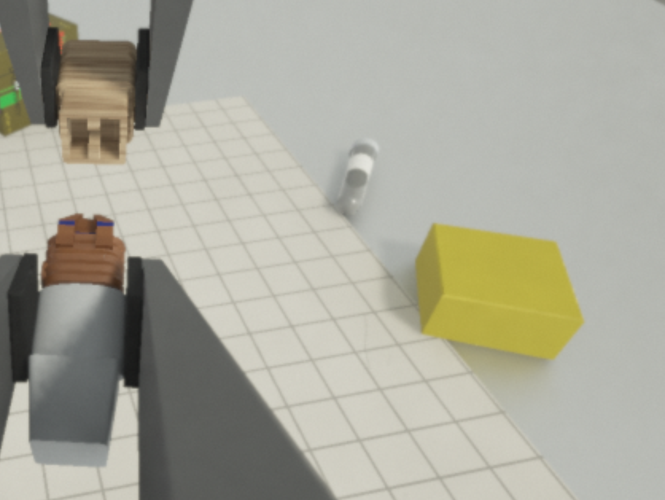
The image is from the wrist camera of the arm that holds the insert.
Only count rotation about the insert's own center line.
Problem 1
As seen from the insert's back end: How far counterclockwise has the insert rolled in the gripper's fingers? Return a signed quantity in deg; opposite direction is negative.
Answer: 0

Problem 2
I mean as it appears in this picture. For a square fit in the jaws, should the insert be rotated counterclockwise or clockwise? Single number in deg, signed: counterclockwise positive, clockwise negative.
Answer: 0

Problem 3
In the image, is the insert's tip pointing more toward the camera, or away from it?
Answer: away

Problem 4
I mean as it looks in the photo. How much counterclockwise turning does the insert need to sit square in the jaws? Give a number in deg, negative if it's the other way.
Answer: 0
